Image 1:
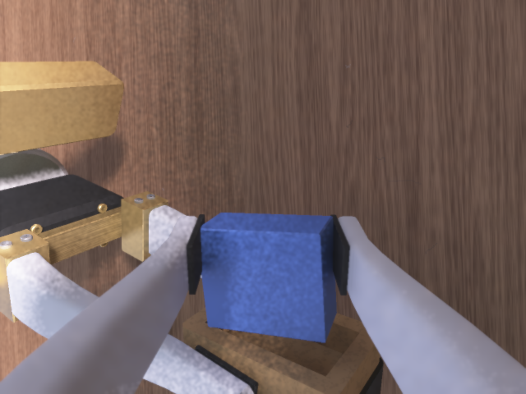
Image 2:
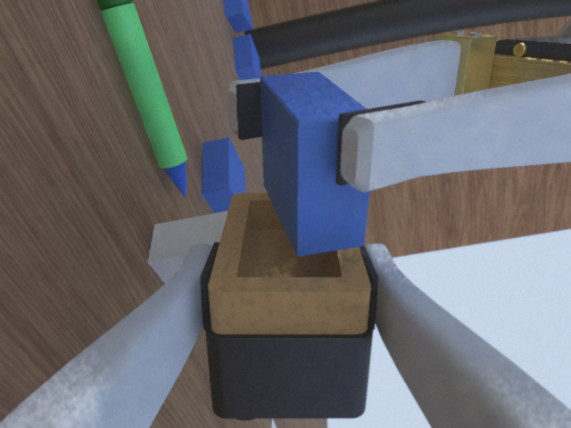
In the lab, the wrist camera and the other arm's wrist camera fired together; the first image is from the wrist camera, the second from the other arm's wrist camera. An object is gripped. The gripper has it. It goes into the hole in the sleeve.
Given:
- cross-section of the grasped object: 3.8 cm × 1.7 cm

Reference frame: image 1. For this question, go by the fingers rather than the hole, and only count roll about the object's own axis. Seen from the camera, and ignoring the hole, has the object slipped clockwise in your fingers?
Yes

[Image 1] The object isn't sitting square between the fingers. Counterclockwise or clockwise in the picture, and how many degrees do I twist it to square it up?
Counterclockwise, 20°

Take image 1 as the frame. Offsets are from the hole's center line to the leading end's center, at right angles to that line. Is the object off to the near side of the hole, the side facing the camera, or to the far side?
near

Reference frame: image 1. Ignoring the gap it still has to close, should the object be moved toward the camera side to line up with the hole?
No

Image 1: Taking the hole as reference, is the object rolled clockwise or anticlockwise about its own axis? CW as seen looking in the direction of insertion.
Anticlockwise

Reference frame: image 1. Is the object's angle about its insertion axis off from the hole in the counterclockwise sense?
Yes.

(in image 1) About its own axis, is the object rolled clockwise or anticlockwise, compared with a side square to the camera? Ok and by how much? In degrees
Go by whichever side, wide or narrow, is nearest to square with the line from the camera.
22° clockwise

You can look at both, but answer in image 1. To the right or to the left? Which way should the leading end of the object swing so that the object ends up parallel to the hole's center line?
Left

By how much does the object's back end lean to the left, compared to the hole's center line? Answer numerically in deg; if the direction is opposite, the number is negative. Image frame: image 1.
5

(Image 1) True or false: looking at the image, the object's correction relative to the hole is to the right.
True

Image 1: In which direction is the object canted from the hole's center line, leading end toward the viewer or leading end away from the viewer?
Toward

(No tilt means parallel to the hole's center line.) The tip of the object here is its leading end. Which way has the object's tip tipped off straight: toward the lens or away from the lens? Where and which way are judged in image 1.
Toward the lens, by 4°.

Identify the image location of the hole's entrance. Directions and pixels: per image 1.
[280, 327]

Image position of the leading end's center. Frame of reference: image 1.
[272, 320]

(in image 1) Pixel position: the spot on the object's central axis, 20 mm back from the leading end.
[268, 263]

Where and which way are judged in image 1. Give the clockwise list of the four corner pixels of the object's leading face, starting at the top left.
[230, 302], [335, 314], [324, 342], [210, 327]

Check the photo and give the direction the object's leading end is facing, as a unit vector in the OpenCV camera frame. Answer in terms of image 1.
[0.08, 0.97, 0.25]

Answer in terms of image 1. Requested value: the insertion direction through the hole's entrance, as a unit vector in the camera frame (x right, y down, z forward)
[0.00, 0.95, 0.31]

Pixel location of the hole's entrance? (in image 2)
[288, 232]

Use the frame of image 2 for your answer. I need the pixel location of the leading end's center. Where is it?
[308, 213]

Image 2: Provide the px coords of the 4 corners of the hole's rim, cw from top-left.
[249, 200], [326, 200], [342, 277], [236, 277]

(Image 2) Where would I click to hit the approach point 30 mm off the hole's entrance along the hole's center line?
[289, 126]

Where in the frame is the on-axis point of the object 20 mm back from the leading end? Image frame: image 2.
[309, 145]

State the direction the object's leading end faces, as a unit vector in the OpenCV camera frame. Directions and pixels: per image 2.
[0.01, 0.86, 0.51]

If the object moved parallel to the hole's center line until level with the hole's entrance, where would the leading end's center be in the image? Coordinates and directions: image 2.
[308, 232]

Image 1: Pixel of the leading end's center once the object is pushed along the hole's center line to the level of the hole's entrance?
[272, 335]

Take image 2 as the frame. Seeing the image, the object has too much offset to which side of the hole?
The right

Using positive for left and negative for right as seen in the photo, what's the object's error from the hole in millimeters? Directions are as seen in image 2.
-5 mm
